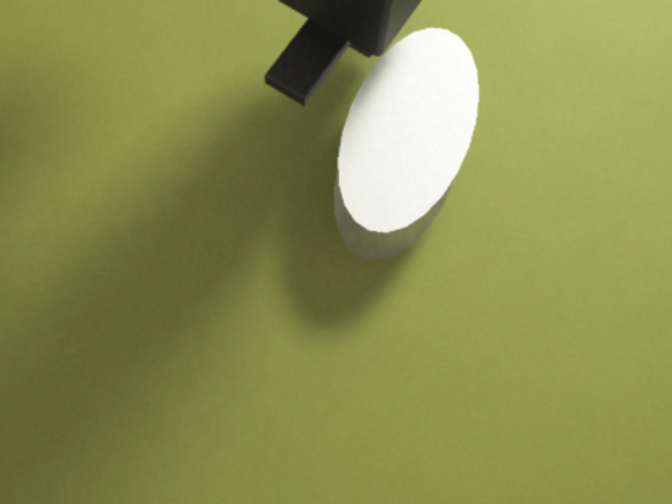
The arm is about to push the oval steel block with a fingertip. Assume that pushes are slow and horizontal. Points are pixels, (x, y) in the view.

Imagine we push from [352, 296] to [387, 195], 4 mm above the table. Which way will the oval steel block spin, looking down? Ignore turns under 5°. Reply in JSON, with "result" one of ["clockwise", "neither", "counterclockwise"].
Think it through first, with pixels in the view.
In the view, it goes mostly up.
The center of mass is at [404, 143]. Projected to the push's height, it's at [401, 156].
The push's line passes through the center of mass.
Pushing up, through the center of mass, slides it with almost no turn.
Answer: {"result": "neither"}
